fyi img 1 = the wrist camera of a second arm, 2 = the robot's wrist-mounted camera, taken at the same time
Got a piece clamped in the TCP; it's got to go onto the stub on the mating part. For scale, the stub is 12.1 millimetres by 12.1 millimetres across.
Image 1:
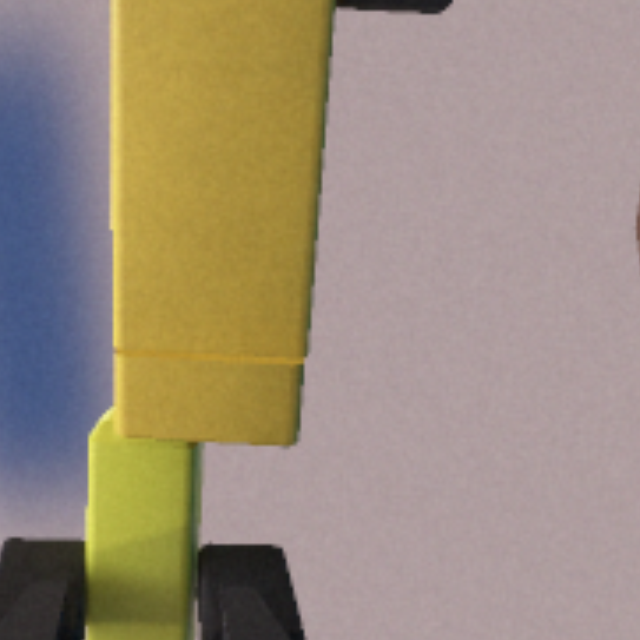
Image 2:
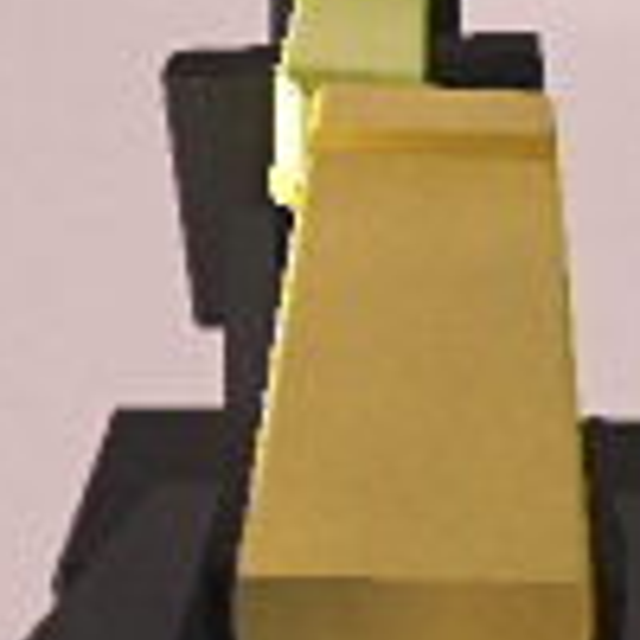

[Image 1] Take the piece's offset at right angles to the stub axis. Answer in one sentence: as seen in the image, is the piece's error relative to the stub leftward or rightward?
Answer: Its error is rightward.
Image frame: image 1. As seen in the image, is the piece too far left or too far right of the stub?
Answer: Too far right
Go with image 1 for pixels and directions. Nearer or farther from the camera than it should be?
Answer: nearer
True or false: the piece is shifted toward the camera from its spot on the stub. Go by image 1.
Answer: True
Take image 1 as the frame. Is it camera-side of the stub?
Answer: Yes.
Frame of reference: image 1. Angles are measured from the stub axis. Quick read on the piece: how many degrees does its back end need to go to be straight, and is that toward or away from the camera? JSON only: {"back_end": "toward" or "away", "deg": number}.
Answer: {"back_end": "away", "deg": 5.9}
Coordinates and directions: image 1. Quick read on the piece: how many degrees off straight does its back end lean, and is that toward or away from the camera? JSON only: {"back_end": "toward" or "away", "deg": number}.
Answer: {"back_end": "toward", "deg": 5.9}
